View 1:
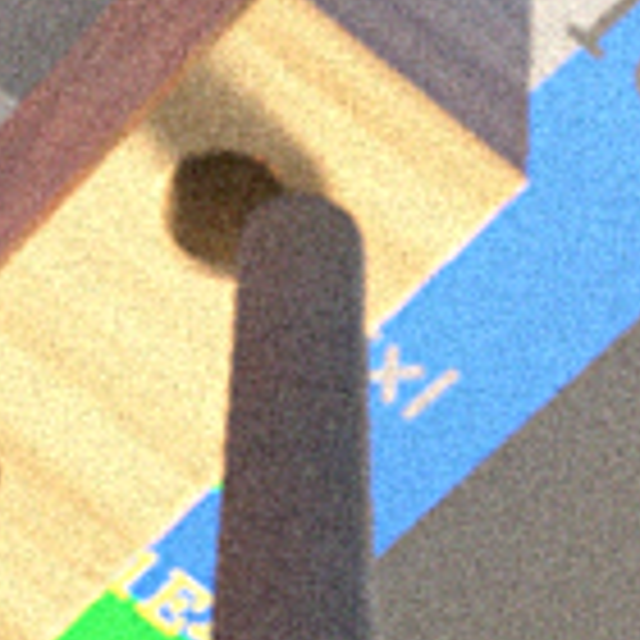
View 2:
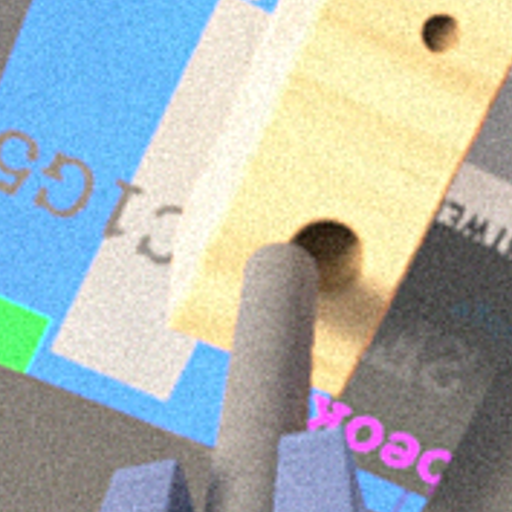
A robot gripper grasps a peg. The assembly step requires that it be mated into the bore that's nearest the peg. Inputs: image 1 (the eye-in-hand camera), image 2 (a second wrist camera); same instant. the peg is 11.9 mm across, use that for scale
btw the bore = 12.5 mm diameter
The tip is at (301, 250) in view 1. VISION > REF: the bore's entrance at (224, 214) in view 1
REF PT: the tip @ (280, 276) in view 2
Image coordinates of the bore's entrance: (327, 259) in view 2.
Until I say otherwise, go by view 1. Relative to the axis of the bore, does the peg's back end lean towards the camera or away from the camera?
towards

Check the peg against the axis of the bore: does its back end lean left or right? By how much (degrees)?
4 deg right
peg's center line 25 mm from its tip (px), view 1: (298, 399)
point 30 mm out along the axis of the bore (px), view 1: (178, 398)
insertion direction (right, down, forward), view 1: [0.10, -0.34, 0.94]
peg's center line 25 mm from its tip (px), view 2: (273, 345)
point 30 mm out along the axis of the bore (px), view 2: (339, 328)
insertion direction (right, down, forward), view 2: [-0.10, -0.43, 0.90]
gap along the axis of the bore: 4.5 mm
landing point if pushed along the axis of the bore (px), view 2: (279, 267)
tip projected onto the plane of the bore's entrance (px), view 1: (306, 225)

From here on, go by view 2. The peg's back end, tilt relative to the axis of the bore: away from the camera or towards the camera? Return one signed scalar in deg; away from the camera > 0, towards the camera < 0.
3

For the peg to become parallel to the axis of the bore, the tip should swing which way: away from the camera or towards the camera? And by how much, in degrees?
3 deg away
